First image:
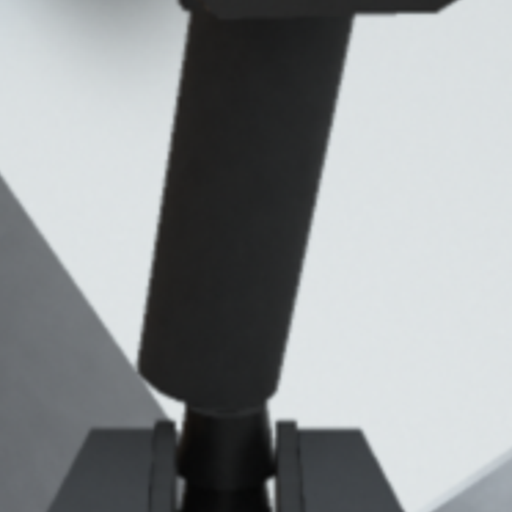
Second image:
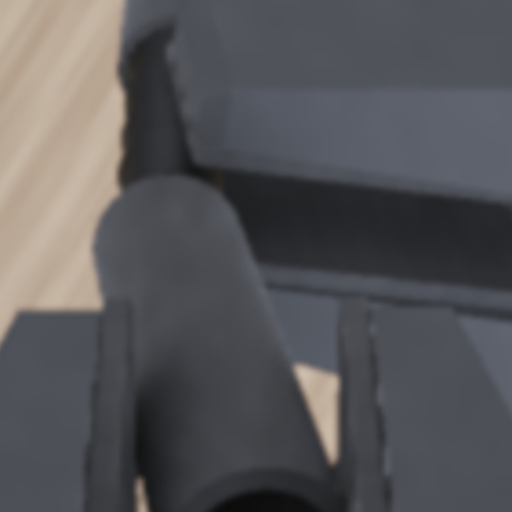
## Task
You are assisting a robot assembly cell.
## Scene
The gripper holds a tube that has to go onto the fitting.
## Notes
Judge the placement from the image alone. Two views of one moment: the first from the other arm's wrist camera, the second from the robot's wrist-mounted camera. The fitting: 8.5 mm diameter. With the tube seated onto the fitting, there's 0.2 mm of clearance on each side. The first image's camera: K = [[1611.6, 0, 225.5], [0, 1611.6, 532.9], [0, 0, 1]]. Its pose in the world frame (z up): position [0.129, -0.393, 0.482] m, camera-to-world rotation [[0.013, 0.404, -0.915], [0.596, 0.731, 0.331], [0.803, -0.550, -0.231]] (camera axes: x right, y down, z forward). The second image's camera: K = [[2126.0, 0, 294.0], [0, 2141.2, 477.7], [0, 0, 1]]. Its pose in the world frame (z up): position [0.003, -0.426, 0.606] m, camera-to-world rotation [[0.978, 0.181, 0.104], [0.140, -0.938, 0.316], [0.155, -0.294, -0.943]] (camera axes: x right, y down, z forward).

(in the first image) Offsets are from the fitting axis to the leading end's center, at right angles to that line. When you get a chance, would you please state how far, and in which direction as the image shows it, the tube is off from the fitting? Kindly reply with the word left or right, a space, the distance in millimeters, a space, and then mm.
left 1.6 mm
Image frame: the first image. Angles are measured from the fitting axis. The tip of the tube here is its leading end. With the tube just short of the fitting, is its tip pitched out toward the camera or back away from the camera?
Back away from the camera
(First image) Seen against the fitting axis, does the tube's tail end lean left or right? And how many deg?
9 degrees right
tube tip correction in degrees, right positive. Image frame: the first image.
9
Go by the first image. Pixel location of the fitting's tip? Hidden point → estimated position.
(226, 401)
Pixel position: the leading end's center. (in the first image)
(207, 376)
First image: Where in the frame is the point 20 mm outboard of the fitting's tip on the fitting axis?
(228, 152)
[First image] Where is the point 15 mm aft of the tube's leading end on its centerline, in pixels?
(238, 199)
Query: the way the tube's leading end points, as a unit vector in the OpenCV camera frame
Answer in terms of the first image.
[-0.16, 0.83, 0.53]
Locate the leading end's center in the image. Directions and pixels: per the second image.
(166, 246)
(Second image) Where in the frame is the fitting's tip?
(168, 213)
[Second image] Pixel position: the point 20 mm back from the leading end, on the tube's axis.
(199, 355)
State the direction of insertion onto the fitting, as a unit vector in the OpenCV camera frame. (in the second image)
[-0.03, -0.58, 0.81]
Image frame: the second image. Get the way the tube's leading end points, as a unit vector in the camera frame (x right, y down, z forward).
[-0.16, -0.46, 0.87]
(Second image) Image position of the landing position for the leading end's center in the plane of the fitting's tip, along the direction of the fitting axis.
(167, 232)
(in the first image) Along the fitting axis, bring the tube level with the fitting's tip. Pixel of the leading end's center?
(207, 402)
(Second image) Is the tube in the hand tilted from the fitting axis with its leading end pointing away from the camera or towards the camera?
away
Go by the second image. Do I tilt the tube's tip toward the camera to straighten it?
Yes.
